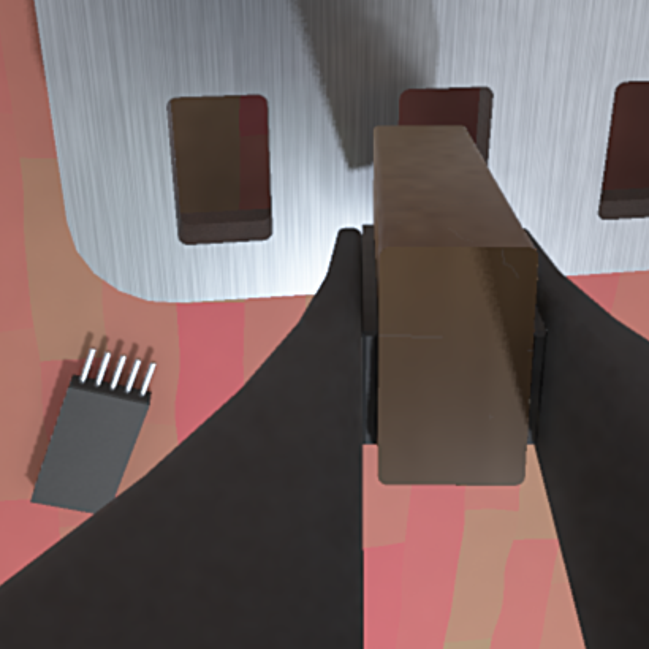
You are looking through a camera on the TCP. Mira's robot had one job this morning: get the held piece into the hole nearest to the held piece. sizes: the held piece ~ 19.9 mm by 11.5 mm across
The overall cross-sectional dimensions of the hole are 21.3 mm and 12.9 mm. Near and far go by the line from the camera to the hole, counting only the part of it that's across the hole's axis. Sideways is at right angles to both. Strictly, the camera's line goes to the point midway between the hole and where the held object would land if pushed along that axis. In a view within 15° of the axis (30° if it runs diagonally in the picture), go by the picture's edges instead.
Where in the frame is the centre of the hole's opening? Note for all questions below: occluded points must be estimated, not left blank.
(443, 161)
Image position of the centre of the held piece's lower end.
(418, 202)
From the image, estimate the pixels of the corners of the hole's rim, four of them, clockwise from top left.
(399, 89), (494, 85), (483, 227), (395, 233)
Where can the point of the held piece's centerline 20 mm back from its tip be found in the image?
(430, 260)
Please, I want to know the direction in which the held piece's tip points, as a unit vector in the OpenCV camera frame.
[0.01, -0.25, 0.97]
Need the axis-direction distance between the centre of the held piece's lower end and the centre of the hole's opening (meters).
0.0096
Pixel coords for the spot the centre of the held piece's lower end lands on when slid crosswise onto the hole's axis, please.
(461, 190)
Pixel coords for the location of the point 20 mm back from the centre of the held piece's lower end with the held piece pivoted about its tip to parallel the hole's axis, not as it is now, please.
(459, 284)
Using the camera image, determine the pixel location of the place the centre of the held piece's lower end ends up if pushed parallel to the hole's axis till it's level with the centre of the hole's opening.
(403, 172)
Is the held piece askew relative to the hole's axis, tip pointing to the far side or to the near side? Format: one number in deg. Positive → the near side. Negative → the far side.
-12
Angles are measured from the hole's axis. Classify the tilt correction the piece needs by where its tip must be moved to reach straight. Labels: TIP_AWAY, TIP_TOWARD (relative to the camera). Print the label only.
TIP_TOWARD
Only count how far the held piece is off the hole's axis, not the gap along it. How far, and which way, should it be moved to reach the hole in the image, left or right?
5.5 mm right
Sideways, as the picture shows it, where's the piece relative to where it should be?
Too far left
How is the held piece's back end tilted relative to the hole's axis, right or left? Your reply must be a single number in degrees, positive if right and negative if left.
-4
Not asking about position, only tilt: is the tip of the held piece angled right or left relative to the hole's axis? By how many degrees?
4 degrees right
